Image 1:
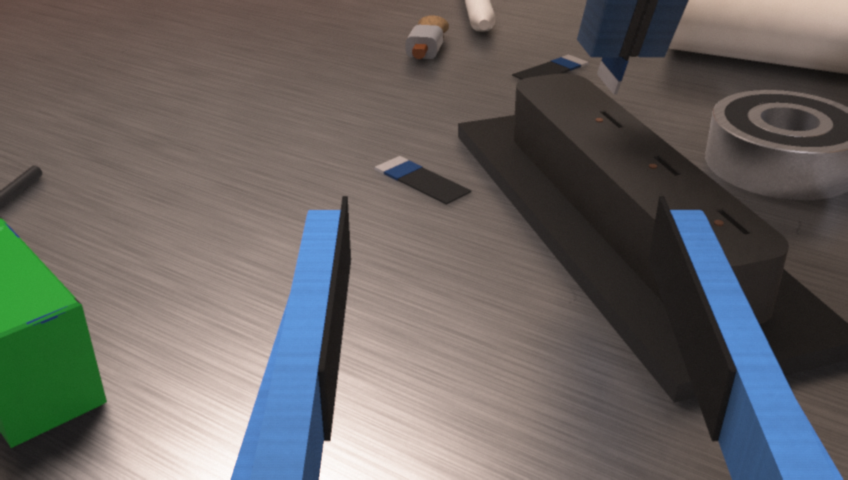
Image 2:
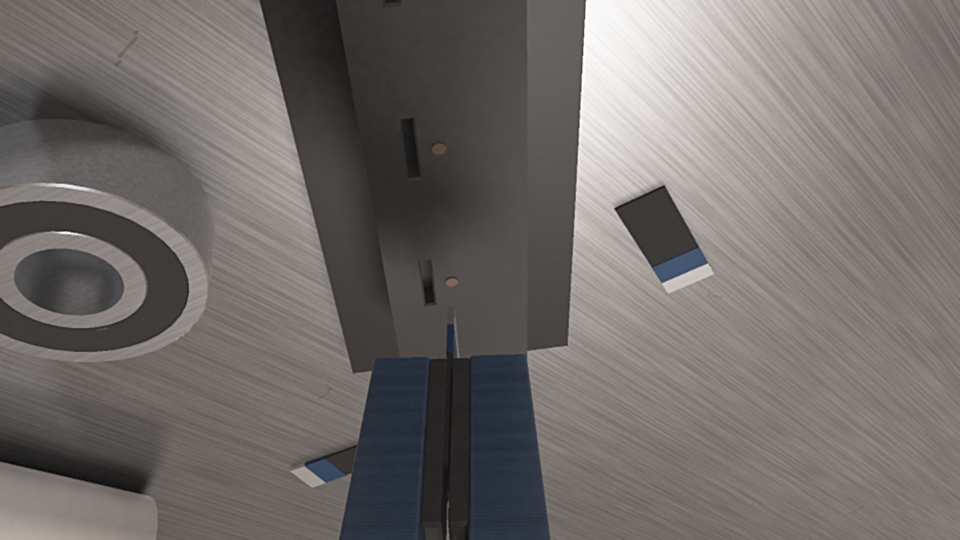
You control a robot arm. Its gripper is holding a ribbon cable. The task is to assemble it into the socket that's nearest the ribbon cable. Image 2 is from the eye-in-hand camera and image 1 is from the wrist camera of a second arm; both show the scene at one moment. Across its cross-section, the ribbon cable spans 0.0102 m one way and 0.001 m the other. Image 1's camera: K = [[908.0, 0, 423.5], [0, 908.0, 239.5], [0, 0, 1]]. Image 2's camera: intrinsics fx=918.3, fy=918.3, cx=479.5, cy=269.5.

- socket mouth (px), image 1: (612, 118)
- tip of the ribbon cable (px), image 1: (606, 84)
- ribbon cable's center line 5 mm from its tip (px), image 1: (612, 67)
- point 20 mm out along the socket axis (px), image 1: (620, 48)
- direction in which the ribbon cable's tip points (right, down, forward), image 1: [-0.16, 0.75, 0.64]
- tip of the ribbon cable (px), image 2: (453, 331)
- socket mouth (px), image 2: (427, 283)
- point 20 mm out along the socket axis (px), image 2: (440, 386)
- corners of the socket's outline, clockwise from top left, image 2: (419, 262), (429, 260), (435, 303), (425, 305)
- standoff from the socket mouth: 10.7 mm
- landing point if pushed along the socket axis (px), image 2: (446, 279)
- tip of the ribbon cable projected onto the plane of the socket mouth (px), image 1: (602, 121)
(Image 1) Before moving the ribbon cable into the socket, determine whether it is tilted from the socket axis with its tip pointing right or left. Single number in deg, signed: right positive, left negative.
-11
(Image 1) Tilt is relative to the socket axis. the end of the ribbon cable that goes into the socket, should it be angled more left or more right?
right
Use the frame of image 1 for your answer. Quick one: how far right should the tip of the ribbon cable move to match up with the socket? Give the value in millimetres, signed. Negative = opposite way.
2.4
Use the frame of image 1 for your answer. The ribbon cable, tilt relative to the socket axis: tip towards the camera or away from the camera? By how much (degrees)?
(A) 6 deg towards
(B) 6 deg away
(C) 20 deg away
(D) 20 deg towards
B
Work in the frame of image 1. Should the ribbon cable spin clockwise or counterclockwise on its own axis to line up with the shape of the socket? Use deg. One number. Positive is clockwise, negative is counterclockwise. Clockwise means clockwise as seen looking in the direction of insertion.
0
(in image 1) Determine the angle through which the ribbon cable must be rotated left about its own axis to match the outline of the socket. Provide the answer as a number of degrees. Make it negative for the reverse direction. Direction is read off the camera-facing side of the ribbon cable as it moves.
0
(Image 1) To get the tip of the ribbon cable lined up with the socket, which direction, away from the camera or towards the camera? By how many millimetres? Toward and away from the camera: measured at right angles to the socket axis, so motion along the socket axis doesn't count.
2.0 mm away
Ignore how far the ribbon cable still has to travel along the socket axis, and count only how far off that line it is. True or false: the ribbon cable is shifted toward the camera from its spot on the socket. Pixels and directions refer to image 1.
True
